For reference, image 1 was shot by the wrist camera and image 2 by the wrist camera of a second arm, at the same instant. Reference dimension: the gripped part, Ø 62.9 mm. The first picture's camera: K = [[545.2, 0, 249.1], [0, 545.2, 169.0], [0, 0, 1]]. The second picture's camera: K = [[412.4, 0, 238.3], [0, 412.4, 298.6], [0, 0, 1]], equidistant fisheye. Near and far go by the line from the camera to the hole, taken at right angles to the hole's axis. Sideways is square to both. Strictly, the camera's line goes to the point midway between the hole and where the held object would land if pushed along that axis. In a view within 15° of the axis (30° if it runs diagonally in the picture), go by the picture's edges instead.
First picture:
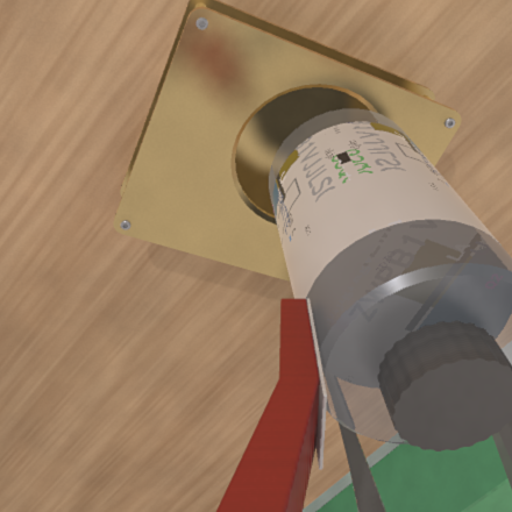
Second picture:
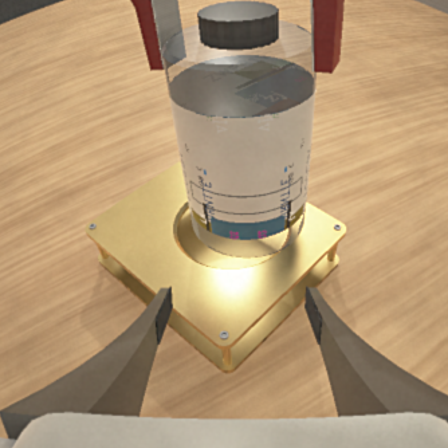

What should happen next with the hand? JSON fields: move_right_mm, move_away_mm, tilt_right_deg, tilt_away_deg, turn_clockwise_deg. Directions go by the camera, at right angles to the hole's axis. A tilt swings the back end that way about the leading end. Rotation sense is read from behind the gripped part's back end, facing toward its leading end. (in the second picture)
{"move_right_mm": -9.5, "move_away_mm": 6.5, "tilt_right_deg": 1, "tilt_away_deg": 0, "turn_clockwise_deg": 0}

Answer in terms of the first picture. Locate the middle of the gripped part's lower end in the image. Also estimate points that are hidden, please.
(341, 176)

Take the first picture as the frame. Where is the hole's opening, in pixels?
(311, 161)

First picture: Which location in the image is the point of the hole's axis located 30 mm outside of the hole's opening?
(326, 195)

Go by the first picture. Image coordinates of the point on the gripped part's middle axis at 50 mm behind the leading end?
(376, 244)

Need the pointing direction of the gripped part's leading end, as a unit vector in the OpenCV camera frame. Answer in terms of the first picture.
[-0.09, -0.46, 0.89]

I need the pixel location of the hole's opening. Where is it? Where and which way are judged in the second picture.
(232, 222)

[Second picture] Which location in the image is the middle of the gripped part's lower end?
(248, 217)

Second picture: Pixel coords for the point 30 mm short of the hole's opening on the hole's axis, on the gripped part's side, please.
(229, 183)

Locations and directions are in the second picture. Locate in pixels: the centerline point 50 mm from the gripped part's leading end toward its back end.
(244, 143)

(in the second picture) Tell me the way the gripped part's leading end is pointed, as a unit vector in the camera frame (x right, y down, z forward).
[0.05, 0.56, 0.82]

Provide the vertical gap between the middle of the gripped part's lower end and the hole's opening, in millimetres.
10 mm

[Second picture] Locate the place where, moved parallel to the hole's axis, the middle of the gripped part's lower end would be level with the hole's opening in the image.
(248, 230)

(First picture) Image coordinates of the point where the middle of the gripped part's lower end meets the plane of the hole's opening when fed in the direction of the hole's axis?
(335, 165)
